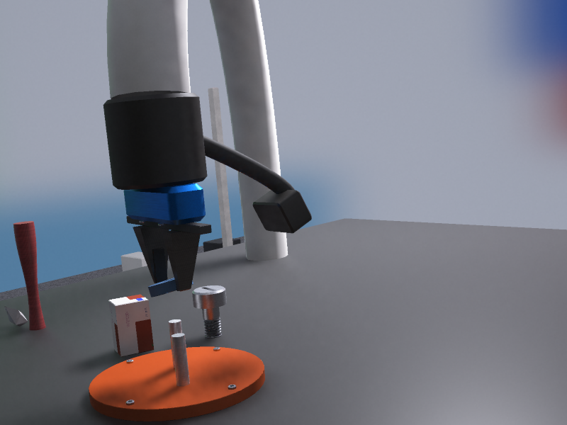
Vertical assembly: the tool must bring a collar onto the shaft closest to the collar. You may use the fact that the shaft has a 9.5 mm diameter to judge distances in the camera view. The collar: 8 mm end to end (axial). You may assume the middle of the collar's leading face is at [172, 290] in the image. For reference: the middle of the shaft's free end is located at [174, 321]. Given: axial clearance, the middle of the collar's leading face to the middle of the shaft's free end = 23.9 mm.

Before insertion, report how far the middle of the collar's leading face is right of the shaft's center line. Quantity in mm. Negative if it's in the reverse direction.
1

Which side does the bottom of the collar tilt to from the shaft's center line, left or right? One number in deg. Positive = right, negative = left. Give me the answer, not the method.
11

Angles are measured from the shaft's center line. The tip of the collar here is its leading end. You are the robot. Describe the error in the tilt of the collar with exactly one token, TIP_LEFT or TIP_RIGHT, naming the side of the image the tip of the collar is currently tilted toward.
TIP_RIGHT

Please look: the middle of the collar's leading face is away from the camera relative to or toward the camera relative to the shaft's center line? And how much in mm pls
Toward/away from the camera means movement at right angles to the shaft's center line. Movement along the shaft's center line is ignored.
Unclear from this view: probably between 10 mm toward and 3 mm away. A closer look or another angle would help.

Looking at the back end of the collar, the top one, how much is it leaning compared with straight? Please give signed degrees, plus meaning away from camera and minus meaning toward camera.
+10°

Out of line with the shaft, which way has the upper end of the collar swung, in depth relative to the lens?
Away from the lens
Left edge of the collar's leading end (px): [151, 297]
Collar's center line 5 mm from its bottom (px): [170, 284]
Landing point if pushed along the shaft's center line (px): [175, 320]
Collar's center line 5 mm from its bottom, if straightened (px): [171, 284]
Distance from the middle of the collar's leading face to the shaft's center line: 1 mm
